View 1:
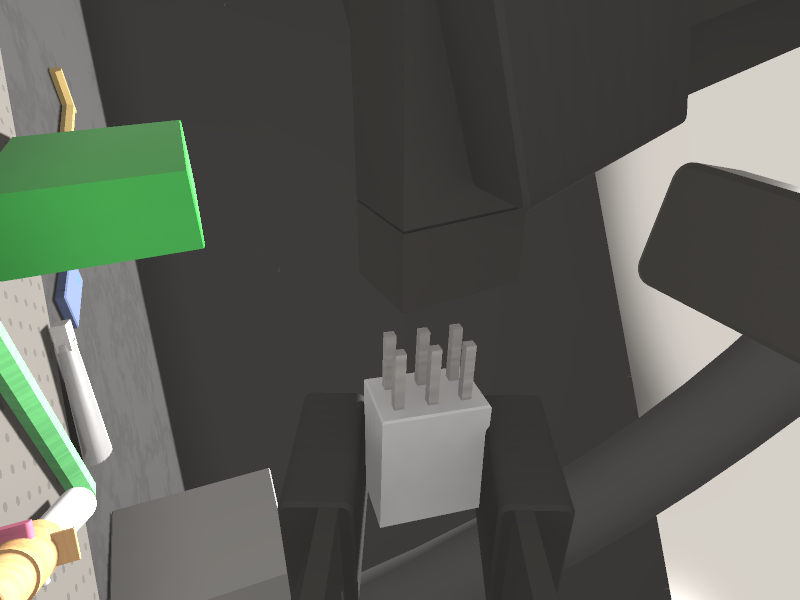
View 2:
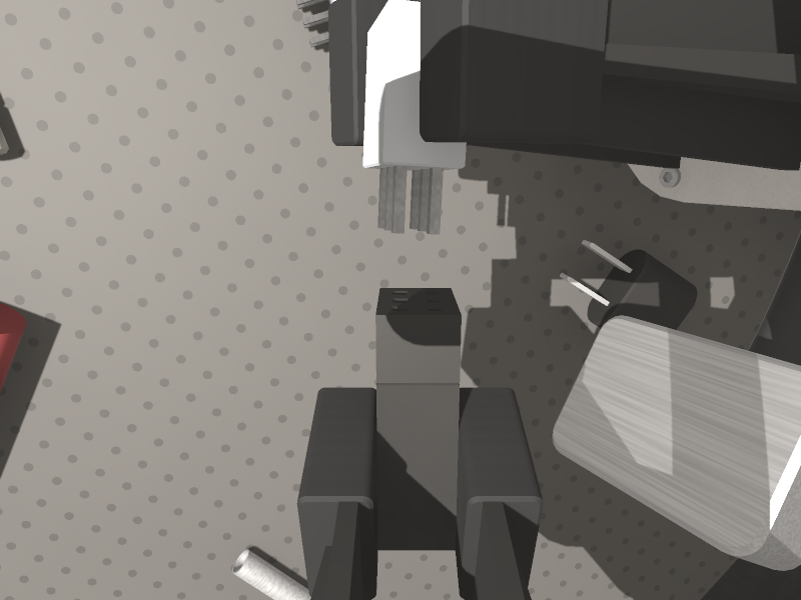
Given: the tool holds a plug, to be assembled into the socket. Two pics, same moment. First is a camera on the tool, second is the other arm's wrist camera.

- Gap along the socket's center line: 10.6 mm
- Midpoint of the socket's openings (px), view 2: (416, 300)
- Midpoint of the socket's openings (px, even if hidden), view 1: (437, 276)
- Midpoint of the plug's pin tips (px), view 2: (407, 230)
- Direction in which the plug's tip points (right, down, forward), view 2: [-0.04, 0.98, 0.18]
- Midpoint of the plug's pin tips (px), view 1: (429, 338)
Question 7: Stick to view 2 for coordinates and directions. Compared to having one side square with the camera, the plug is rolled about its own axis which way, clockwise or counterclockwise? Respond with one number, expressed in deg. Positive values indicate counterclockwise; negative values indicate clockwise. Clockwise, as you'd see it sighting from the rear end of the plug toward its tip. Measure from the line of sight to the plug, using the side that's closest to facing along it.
+13
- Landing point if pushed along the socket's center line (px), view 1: (431, 272)
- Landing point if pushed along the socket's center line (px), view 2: (406, 300)
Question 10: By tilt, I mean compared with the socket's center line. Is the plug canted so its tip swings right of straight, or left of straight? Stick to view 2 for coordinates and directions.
Left
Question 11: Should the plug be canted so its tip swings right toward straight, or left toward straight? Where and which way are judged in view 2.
Right
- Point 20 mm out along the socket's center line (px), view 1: (433, 397)
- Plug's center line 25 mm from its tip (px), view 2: (415, 51)
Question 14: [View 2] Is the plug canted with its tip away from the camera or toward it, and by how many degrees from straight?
Tip toward the camera, 3°
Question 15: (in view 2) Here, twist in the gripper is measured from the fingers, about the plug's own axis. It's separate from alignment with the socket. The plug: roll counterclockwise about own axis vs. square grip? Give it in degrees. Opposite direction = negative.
-17
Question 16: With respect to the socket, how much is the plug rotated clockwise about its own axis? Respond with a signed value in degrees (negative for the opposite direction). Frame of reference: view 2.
-13
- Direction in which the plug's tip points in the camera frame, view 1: [0.03, -0.90, -0.44]
